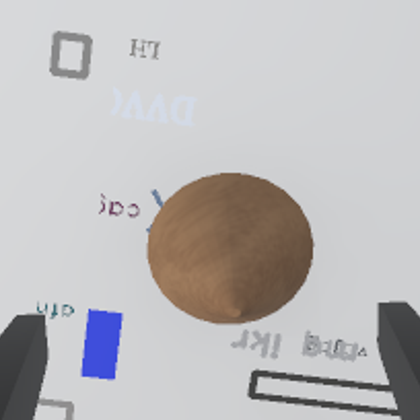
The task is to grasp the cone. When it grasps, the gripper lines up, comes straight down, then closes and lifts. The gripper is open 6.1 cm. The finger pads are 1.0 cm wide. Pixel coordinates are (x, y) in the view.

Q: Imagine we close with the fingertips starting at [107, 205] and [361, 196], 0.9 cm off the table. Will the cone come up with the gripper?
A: No
